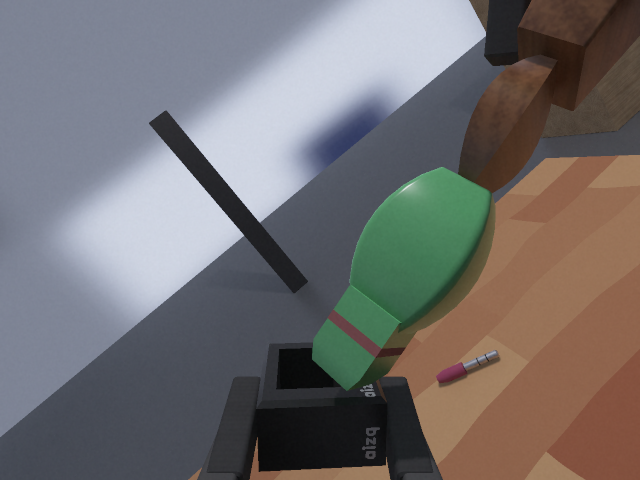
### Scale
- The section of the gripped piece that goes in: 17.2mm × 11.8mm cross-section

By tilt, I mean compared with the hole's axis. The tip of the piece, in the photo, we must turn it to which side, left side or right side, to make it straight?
right
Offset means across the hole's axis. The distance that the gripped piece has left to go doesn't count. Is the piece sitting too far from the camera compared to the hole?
No
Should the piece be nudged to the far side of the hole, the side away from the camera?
Yes
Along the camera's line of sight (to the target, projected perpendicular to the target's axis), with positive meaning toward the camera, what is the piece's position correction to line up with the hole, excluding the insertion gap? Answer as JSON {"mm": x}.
{"mm": -14.6}
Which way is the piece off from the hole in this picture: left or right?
right
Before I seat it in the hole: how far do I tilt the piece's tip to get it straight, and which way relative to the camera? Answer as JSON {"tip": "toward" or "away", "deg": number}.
{"tip": "away", "deg": 7}
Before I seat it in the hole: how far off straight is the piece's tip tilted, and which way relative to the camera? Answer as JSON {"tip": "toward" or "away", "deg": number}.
{"tip": "toward", "deg": 7}
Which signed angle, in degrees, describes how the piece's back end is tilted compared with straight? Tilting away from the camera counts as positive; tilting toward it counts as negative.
+7°
